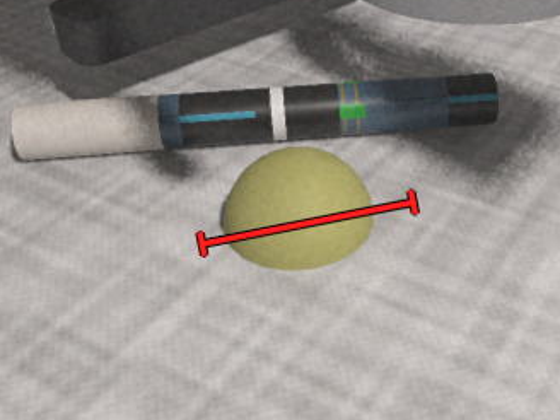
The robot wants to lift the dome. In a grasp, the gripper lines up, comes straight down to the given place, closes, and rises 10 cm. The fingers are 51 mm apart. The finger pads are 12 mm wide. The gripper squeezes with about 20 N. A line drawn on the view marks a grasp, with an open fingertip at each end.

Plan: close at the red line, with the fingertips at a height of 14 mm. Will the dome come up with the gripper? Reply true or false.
false
